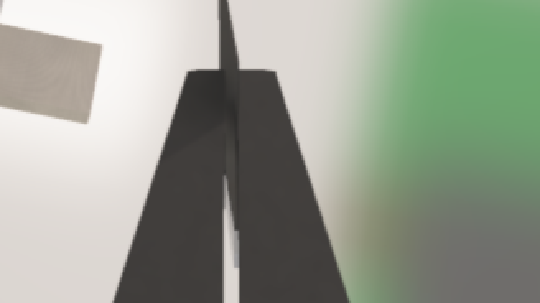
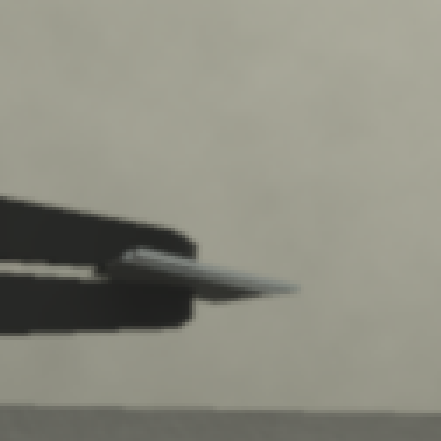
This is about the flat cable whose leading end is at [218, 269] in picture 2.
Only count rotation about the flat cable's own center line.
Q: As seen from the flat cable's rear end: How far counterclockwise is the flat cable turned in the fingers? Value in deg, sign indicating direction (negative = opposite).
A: 8
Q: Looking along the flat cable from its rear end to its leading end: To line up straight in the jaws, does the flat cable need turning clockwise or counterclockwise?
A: clockwise
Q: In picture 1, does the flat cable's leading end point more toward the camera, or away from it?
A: away
